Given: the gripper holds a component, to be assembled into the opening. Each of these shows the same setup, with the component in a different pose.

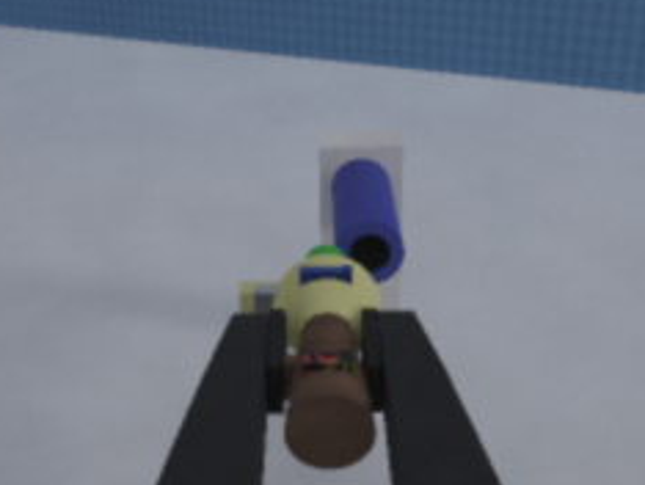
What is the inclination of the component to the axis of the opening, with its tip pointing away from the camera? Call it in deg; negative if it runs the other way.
-1

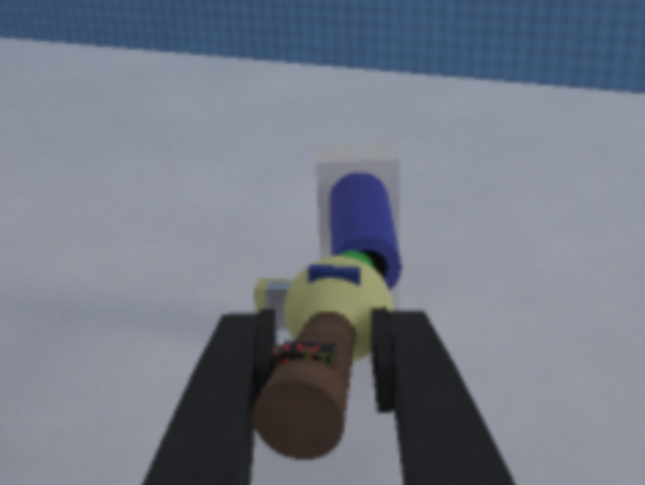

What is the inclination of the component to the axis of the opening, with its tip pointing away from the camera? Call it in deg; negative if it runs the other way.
3

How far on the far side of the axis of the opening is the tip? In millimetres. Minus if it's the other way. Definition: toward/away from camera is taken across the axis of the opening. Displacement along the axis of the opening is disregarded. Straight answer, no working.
-0.9

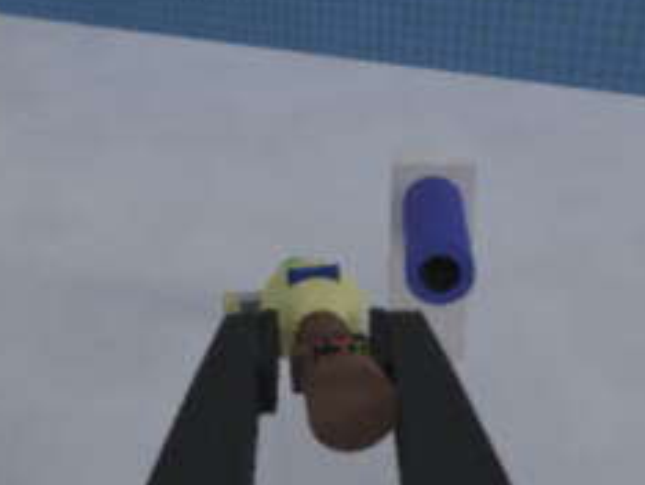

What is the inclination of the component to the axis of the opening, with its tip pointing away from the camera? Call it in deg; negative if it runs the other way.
6

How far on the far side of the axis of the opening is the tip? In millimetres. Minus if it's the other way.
0.6

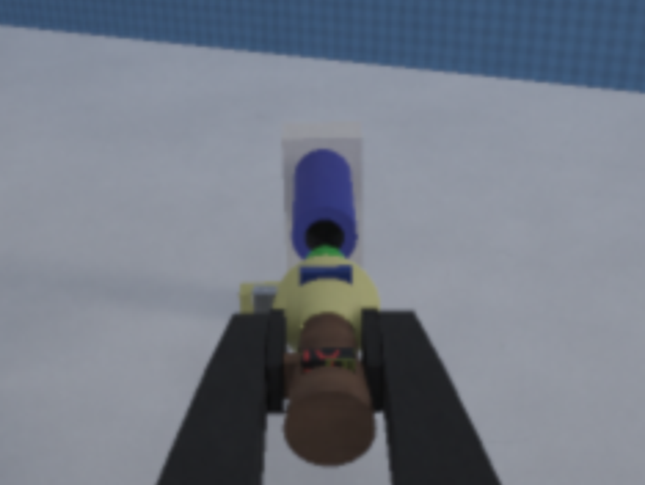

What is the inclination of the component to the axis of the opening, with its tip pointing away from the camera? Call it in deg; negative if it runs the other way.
0

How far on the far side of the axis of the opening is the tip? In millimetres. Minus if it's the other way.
0.0

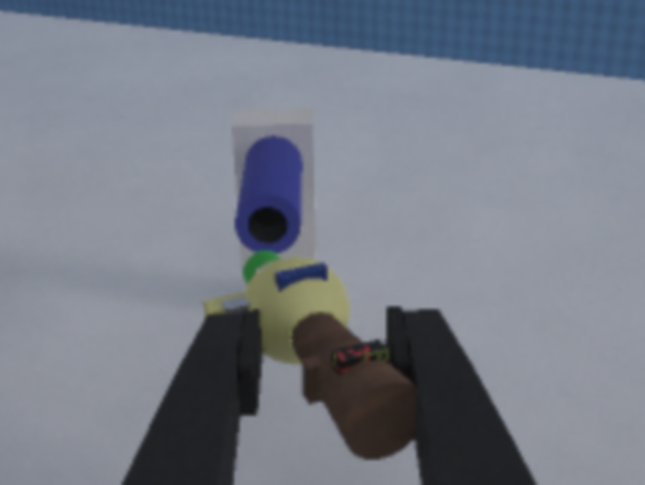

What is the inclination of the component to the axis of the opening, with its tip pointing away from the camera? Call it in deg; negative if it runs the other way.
3

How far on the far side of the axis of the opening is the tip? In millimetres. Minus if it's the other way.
1.8

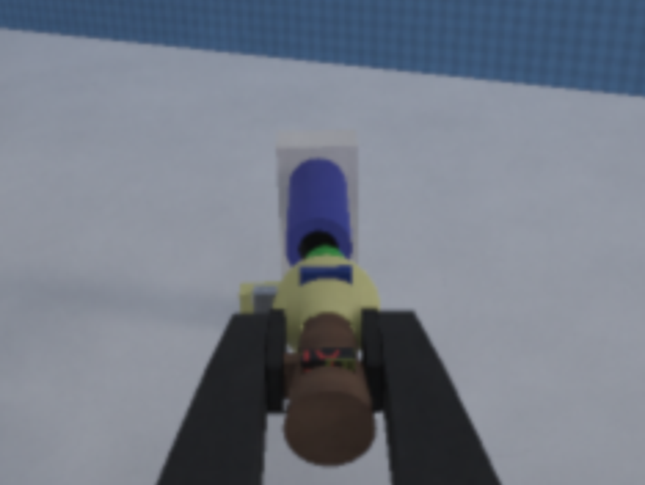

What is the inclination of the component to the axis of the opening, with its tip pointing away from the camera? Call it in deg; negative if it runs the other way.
0

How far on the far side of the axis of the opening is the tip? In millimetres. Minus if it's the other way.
-0.8

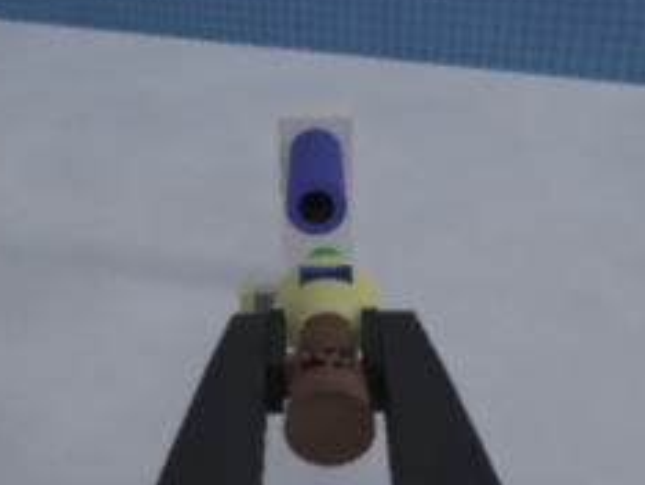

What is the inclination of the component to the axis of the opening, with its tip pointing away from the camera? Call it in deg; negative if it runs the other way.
0

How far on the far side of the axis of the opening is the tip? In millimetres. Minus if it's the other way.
-0.2

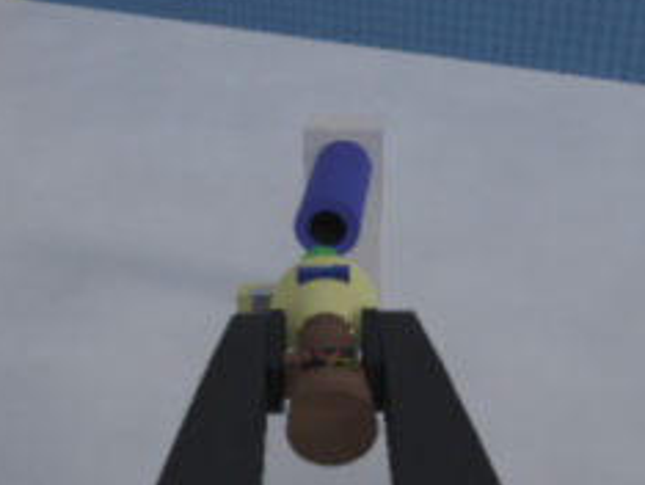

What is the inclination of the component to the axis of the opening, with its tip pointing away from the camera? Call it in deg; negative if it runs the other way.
3

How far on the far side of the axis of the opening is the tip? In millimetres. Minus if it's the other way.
1.3
